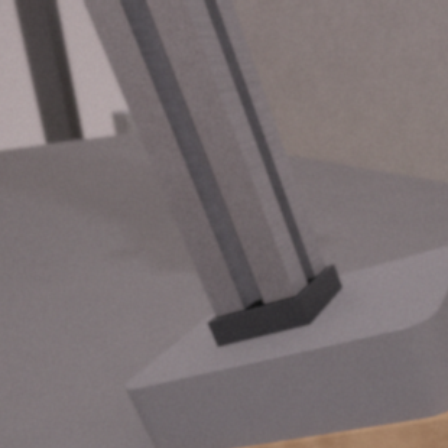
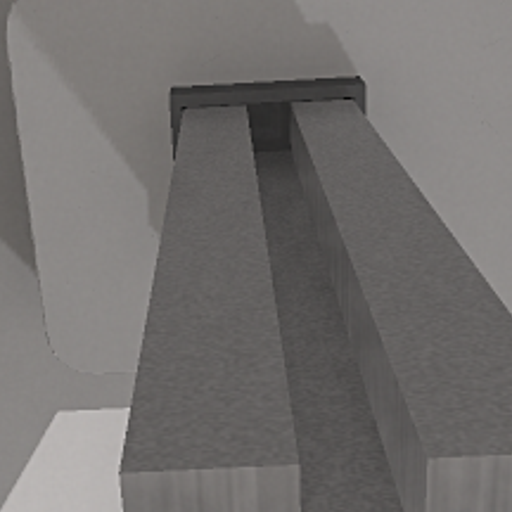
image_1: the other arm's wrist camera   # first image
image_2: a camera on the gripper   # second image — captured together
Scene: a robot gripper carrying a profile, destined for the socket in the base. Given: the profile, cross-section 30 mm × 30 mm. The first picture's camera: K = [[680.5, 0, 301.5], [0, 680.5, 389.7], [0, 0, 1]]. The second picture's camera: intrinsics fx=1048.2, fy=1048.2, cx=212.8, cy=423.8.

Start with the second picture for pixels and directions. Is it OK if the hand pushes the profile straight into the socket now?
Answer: Yes. It's lined up and straight, so guide it straight in.
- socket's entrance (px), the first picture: (272,292)
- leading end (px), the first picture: (272,291)
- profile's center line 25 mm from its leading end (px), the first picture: (244,219)
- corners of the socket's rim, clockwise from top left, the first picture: (215,319), (252,288), (327,267), (296,297)
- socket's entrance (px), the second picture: (270,187)
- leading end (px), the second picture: (270,188)
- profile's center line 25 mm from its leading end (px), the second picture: (277,223)
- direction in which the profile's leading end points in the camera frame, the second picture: [0.00, -0.44, 0.90]
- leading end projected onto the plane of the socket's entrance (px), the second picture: (270,187)
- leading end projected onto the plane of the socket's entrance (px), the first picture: (272,292)

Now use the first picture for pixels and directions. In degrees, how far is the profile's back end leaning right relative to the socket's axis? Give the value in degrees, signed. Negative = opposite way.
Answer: 0.3

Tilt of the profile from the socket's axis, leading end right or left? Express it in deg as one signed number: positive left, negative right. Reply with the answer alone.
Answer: 0.3
